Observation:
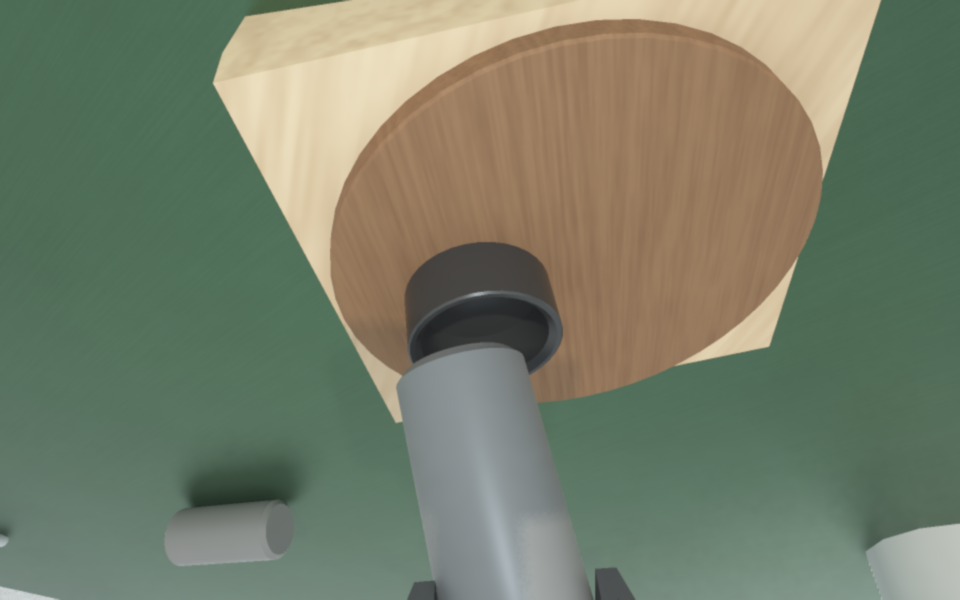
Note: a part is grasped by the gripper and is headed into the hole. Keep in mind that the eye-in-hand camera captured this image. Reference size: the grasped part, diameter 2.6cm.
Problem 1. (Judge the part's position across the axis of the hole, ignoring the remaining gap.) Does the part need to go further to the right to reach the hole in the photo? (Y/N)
Y
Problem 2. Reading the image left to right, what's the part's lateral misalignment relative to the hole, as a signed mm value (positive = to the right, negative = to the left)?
-6 mm
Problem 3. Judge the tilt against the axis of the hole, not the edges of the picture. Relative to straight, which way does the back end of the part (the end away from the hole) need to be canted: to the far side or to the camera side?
Camera side
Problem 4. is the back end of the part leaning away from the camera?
yes
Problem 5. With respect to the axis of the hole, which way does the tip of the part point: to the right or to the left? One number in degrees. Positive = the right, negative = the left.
-5
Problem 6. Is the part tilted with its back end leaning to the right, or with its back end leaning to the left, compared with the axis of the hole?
right
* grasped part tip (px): (458, 365)
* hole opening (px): (486, 345)
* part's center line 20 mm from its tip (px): (482, 464)
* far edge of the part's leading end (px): (460, 380)
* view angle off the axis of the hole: 53°
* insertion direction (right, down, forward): [-0.13, -0.73, 0.67]
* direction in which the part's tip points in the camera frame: [-0.24, -0.88, 0.40]
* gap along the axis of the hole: 4 mm
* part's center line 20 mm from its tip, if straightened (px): (470, 455)
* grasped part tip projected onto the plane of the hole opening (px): (456, 350)
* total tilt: 18°
